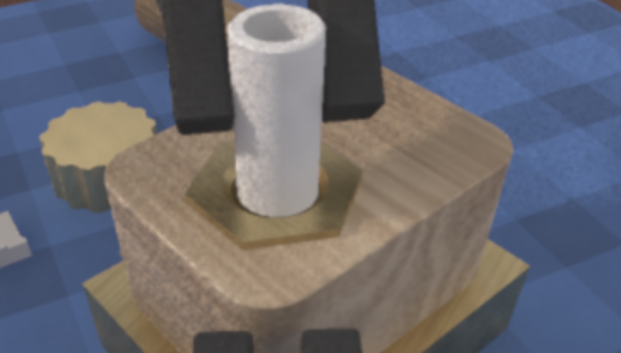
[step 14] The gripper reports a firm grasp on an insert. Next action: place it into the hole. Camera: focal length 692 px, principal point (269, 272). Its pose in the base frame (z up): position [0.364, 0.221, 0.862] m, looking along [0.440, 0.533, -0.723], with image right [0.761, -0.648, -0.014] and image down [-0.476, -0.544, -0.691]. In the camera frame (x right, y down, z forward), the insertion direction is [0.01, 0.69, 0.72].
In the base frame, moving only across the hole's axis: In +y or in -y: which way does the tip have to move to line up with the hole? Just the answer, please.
+y
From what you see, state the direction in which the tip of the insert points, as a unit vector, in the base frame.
[0.00, 0.00, -1.00]
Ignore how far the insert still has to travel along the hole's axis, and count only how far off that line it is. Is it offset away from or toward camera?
Toward
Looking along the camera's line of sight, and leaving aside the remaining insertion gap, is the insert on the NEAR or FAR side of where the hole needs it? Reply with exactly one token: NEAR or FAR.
NEAR
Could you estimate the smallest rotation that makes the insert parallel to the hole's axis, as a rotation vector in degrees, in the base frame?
[0, 0, 0]
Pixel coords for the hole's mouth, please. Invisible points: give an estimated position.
(275, 182)
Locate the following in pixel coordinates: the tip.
(277, 190)
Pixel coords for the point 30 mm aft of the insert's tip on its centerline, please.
(276, 33)
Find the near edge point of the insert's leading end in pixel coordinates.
(278, 216)
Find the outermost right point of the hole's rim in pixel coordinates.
(320, 181)
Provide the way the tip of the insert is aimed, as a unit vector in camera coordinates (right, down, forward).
[0.01, 0.69, 0.72]
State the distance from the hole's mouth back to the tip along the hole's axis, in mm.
0.2 mm
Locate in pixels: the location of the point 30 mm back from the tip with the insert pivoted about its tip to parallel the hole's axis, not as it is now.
(276, 33)
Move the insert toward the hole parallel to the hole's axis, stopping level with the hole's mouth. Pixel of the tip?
(277, 190)
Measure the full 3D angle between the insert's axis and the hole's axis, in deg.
0°
